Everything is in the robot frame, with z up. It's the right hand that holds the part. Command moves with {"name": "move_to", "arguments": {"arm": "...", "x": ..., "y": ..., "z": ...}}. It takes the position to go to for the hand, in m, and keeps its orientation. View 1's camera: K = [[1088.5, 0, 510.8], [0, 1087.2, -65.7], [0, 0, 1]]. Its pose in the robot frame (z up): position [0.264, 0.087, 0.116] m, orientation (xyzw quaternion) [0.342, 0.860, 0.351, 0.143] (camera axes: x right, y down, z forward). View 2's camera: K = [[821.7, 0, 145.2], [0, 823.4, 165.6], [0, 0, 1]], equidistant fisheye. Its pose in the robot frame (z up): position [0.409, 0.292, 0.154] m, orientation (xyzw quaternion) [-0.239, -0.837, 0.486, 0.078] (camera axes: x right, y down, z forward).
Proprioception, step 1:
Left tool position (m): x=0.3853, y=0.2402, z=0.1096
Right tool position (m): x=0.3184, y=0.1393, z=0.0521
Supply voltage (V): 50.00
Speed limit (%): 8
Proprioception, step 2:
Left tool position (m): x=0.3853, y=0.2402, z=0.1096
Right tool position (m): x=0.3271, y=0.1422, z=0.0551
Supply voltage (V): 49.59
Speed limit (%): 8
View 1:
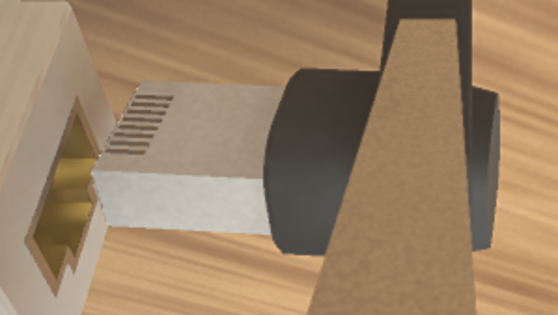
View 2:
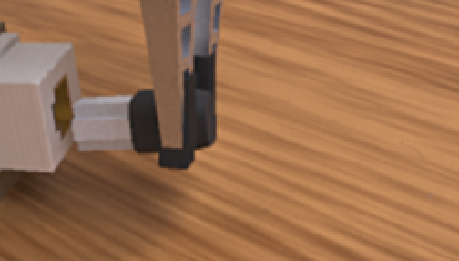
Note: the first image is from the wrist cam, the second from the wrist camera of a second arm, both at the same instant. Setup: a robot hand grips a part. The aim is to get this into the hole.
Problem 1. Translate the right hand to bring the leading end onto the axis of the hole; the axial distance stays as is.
{"name": "move_to", "arguments": {"arm": "right", "x": 0.3270, "y": 0.1421, "z": 0.0598}}
